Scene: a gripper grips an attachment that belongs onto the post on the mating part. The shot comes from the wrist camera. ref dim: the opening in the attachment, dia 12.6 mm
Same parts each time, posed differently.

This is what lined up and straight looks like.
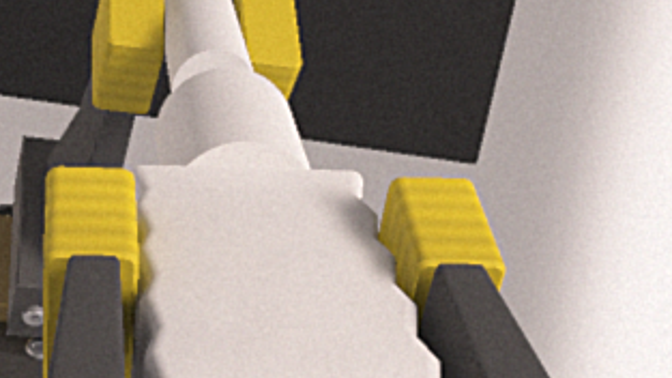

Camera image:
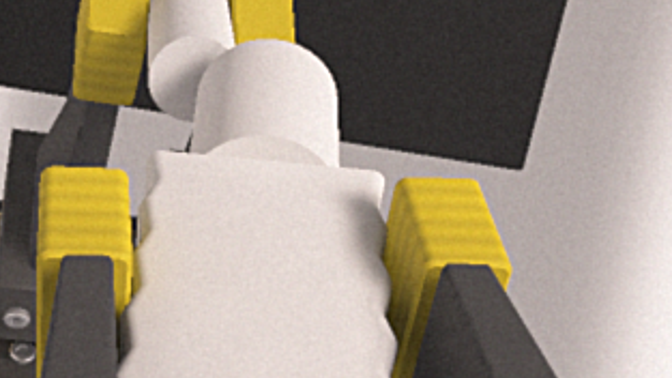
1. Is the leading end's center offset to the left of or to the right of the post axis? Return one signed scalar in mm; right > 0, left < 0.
9

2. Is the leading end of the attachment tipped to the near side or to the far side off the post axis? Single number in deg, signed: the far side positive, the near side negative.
-7

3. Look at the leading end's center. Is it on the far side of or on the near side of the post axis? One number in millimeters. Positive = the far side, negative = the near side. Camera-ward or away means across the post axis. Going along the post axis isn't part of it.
4

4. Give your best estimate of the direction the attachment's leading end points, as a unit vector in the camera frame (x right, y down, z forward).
[0.09, -0.64, 0.76]

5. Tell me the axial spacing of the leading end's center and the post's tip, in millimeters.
3
